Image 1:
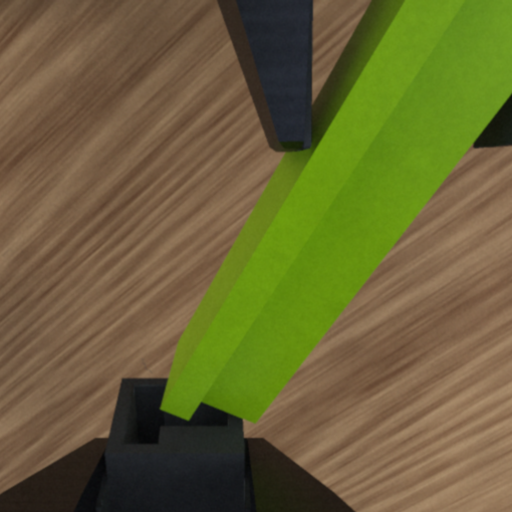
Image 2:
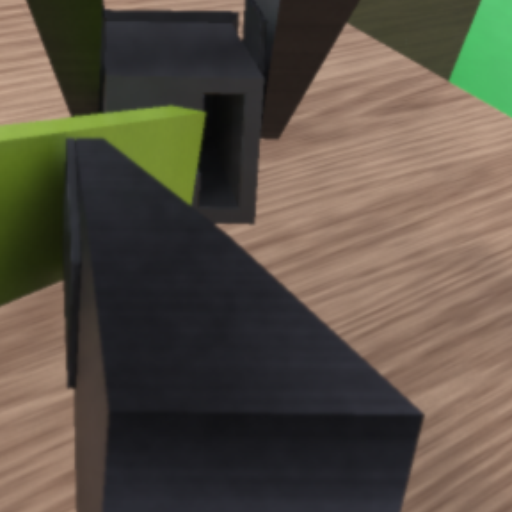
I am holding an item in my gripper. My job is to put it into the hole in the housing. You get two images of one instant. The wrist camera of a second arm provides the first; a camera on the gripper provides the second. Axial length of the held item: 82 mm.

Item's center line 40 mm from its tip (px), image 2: (25, 184)
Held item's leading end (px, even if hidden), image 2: (142, 158)

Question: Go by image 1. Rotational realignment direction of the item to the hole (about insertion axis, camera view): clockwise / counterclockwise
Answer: counterclockwise
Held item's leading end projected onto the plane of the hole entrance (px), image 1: (212, 413)
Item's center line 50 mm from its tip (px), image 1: (368, 161)
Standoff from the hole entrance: 3.9 mm
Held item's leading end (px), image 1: (212, 394)

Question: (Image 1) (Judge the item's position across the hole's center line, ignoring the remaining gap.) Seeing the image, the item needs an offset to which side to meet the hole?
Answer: The left

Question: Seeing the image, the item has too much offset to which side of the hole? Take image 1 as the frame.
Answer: The right
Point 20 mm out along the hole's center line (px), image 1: (174, 313)

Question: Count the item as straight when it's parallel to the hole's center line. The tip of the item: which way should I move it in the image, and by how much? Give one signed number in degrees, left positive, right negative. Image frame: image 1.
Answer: -23.4°
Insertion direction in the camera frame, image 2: [0.03, -0.25, 0.97]
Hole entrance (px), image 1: (178, 412)

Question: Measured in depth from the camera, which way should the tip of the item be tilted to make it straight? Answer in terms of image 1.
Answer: Toward the camera

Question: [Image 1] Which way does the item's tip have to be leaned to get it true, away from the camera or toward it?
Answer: Toward
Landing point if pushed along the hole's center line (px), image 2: (141, 149)
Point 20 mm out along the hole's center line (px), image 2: (196, 202)
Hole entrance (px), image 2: (181, 151)
